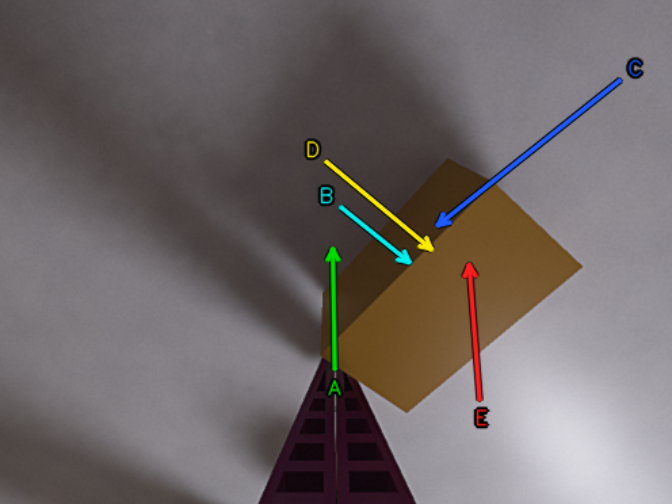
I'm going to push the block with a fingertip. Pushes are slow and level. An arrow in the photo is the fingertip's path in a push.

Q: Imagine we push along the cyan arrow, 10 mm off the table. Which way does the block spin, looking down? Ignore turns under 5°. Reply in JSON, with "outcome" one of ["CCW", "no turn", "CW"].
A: {"outcome": "no turn"}
